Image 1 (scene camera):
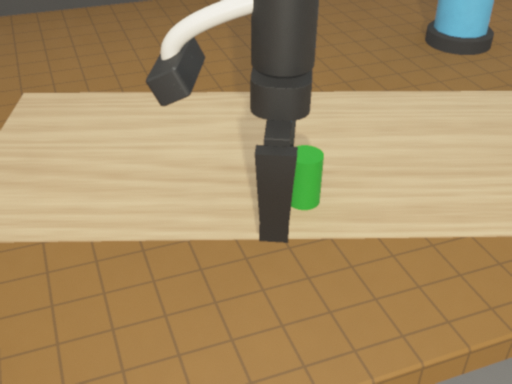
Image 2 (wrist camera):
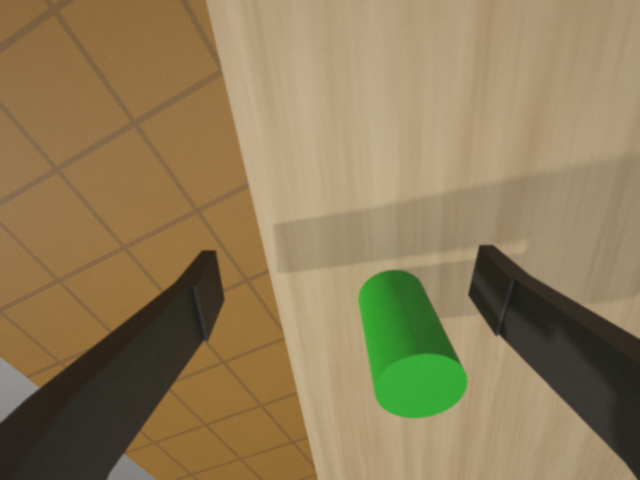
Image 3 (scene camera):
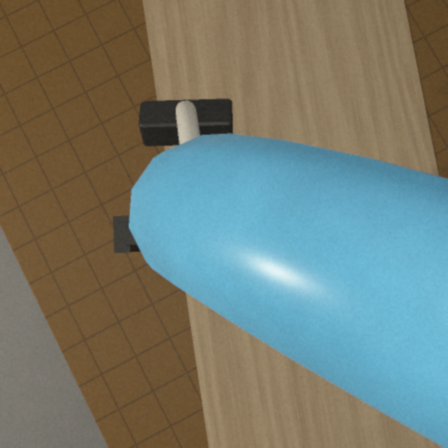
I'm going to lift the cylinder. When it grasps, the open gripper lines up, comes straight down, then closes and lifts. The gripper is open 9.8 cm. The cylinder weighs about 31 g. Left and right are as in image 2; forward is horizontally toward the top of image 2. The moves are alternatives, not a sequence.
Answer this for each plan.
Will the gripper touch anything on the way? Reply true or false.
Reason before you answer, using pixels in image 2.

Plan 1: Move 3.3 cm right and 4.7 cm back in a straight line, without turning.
Path of the gripper's tip: (346, 273) to (416, 361)
Height above the table: 1.4 cm to 1.4 cm
Nothing is in the way.
Answer: false

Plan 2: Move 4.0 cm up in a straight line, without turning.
Path of the gripper's tip: (346, 273) to (357, 349)
Height above the table: 1.4 cm to 5.4 cm
Nothing is in the way.
Answer: false
